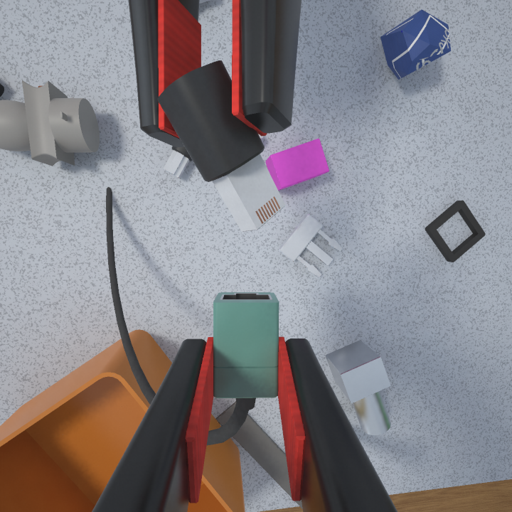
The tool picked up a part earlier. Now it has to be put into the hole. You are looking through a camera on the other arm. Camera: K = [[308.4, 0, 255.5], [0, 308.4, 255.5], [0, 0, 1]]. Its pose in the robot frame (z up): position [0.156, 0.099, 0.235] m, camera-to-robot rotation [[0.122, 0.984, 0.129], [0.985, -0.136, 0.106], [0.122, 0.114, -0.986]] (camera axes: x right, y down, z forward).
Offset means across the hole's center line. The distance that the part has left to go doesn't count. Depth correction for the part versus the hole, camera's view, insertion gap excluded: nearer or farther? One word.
farther

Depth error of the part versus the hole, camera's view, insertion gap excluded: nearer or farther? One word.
nearer

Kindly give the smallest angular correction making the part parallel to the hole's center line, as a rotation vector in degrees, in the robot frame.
[0, -16, -31]

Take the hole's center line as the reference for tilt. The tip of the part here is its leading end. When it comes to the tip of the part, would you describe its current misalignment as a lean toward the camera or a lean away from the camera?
Away

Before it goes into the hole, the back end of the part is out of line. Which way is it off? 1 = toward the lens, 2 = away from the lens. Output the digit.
1

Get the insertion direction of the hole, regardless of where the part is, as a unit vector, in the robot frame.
[0.99, -0.14, 0.07]

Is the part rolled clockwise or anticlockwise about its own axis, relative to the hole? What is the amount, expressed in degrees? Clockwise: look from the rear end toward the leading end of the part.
Anticlockwise, 37°

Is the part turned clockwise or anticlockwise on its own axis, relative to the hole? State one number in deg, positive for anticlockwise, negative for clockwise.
37

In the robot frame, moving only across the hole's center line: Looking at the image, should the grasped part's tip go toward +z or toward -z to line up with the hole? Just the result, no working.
-z
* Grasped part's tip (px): (264, 219)
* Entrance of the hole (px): (246, 297)
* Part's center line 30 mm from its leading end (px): (202, 104)
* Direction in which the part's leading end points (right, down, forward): [0.47, 0.81, 0.36]
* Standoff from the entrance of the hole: 20.9 mm
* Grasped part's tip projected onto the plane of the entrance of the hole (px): (263, 299)
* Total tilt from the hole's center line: 35°
